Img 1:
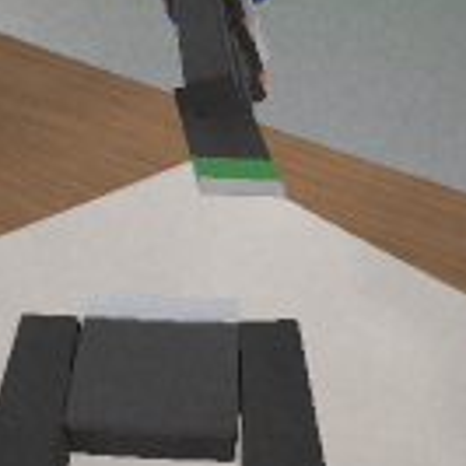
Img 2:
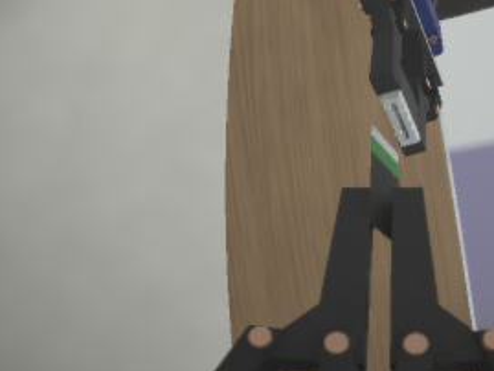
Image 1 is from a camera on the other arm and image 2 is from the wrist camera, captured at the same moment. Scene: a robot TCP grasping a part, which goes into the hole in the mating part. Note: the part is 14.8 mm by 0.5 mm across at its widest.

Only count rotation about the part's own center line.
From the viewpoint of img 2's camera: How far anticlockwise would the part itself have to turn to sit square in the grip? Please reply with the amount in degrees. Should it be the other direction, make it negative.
-29.2
